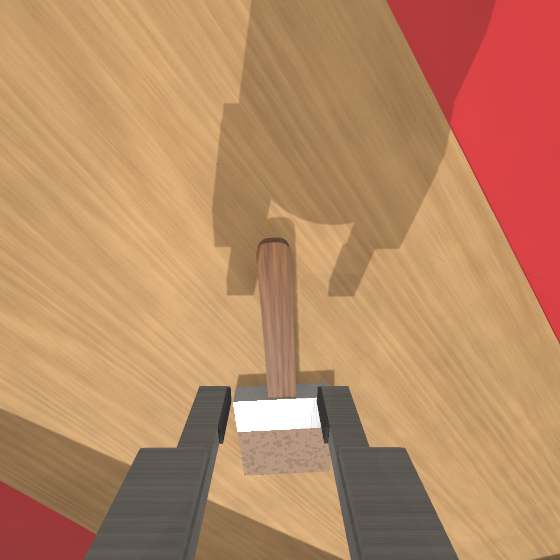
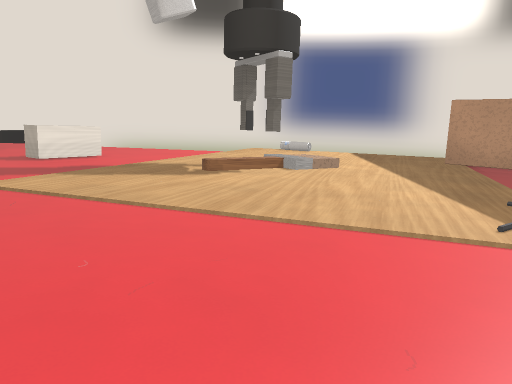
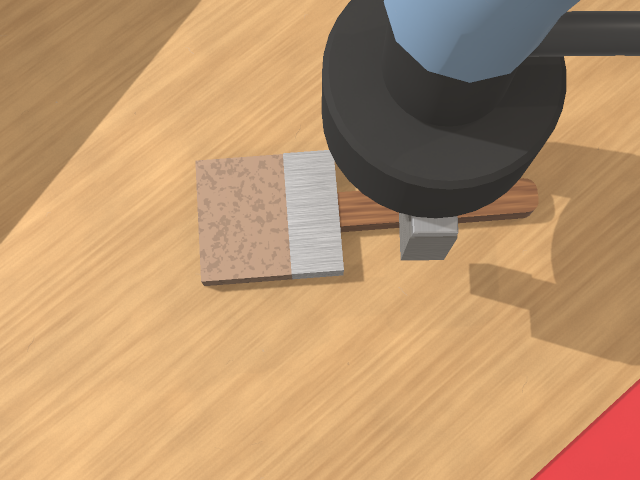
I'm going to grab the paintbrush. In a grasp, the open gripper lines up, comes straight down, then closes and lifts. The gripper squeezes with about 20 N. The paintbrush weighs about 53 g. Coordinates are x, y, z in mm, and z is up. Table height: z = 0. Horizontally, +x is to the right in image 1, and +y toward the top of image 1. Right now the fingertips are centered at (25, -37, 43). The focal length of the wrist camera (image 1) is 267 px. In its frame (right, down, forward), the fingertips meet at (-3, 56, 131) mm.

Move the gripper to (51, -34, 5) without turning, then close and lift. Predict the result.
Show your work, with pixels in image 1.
Open fingertips: (281, 344) and (348, 344)
Their height above the table: 5 mm
Way in: a finger hits the paintbrush at (280, 353).
Answer: A finger hits the paintbrush on the way in.

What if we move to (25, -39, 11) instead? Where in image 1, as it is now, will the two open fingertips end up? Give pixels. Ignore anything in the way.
(239, 356) and (309, 357)

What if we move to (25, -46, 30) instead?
(236, 388) and (312, 388)

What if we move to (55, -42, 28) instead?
(289, 380) and (365, 380)

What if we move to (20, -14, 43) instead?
(216, 353) and (308, 354)
